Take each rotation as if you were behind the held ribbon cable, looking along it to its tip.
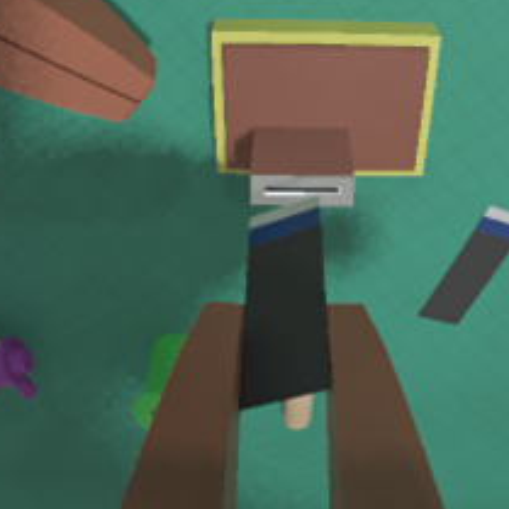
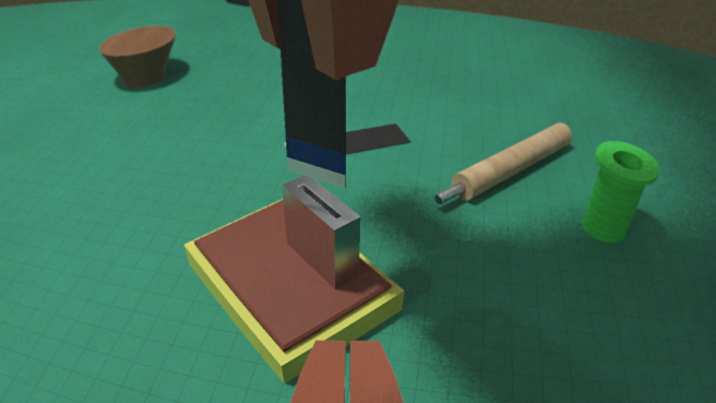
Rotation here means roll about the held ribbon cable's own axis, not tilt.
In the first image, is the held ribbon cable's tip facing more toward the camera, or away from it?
away
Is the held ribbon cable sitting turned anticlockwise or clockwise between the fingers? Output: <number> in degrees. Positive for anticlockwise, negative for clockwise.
+24
